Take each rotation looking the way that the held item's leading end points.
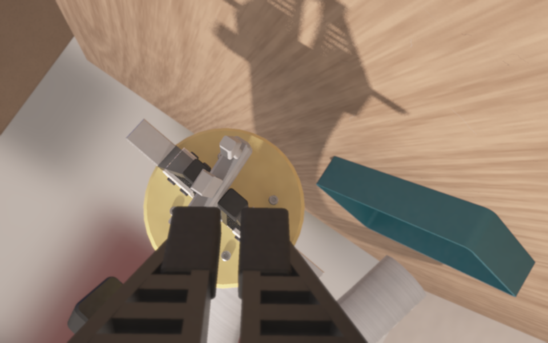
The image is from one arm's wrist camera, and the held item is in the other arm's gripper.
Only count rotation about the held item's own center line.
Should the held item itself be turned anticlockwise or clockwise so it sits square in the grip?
Anticlockwise
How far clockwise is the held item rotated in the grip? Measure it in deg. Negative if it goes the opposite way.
7
